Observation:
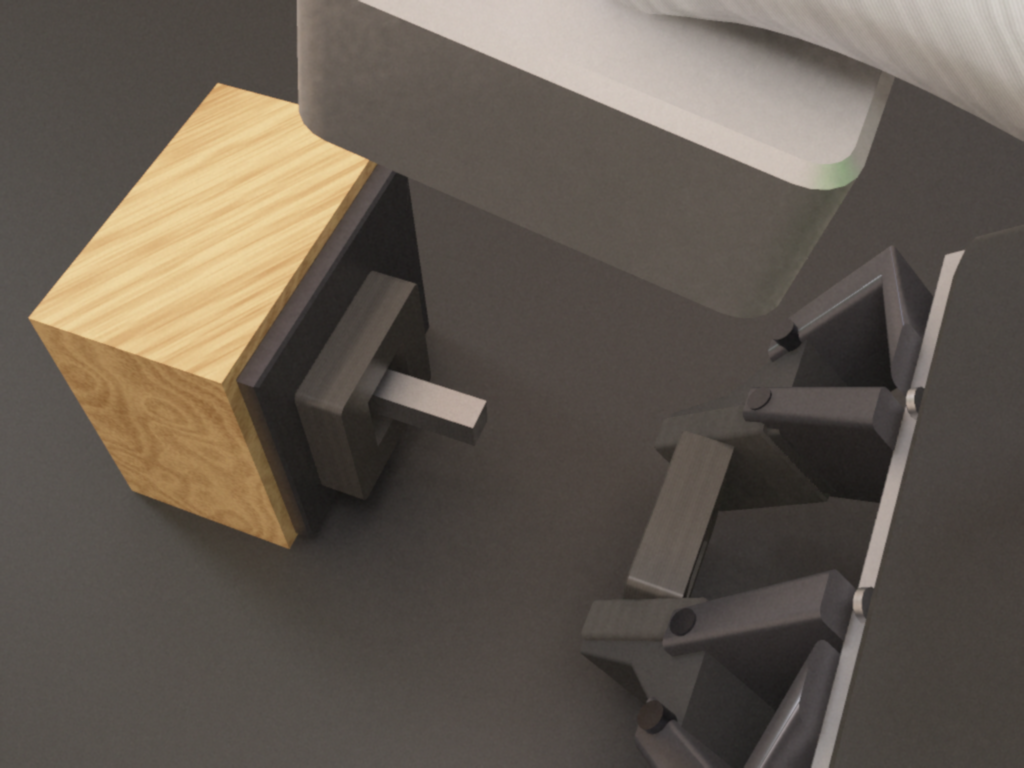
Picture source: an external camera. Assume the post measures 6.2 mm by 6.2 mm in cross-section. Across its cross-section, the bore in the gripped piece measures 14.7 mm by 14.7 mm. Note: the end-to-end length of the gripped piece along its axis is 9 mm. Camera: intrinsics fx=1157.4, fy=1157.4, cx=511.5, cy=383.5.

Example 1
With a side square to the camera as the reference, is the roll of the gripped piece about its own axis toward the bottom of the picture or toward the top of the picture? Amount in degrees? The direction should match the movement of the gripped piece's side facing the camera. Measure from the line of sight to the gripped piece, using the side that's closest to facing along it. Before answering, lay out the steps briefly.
Across its leading end, its midline runs from (620, 619) to (676, 470)
Square to the camera, that would run from (621, 626) to (676, 459)
So it's rolled about 25° toward the top of the picture
So: 25 degrees up
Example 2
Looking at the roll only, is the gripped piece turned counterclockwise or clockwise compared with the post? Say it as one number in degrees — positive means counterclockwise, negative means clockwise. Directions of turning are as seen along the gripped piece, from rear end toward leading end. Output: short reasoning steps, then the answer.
Across its leading end, its midline runs from (620, 619) to (676, 470)
Matched to the post, that would run from (620, 618) to (675, 471)
So it's rolled about 2° counterclockwise
So: 2
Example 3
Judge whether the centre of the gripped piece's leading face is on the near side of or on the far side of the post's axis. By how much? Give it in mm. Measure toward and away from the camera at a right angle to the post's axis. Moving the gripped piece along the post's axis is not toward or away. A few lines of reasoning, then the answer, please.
Leading end at (649, 542), post at (480, 423)
Gap along the axis ≈ 35.3 mm
Pushed straight on, it lands at (464, 479)
Its miss has a component of 3.0 px to the far side
Scale that way ≈ 1.38 px/mm
Offset = 3.0 / 1.38 = 2.2 mm
So: 2.2 mm to the far side
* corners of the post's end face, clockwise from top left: (486, 401), (487, 419), (474, 446), (472, 427)
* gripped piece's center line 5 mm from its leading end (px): (676, 551)
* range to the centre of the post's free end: 21.0 cm
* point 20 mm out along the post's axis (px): (584, 457)
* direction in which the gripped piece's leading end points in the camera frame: [-0.93, -0.30, 0.23]
